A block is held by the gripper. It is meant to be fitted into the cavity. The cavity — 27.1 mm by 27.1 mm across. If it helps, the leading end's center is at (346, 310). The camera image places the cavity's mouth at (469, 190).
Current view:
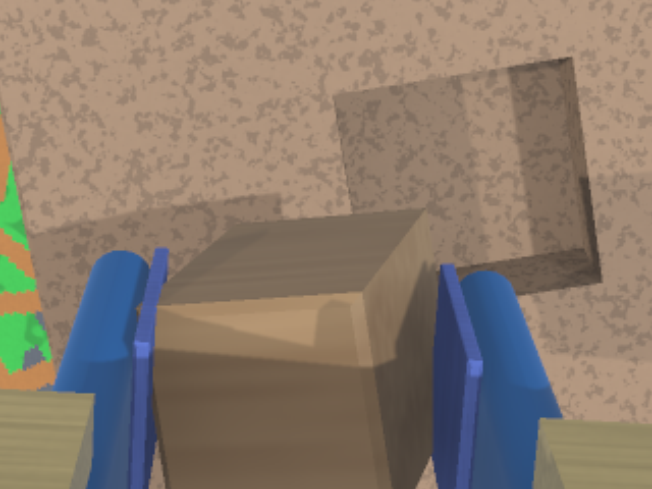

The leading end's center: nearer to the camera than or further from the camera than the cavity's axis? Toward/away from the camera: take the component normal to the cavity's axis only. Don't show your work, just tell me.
Further
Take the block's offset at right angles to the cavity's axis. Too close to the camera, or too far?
Too far.
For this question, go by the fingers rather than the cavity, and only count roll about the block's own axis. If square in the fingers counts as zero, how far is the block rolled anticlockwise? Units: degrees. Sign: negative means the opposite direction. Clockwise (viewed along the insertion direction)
13
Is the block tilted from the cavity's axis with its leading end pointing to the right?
Yes
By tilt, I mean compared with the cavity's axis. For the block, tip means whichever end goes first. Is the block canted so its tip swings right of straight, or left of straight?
Right
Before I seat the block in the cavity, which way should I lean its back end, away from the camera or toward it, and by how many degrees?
Away from the camera, by 8 degrees.
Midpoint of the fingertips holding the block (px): (299, 340)
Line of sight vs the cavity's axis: 20°
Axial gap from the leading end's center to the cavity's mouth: 23.6 mm
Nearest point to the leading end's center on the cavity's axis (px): (498, 266)
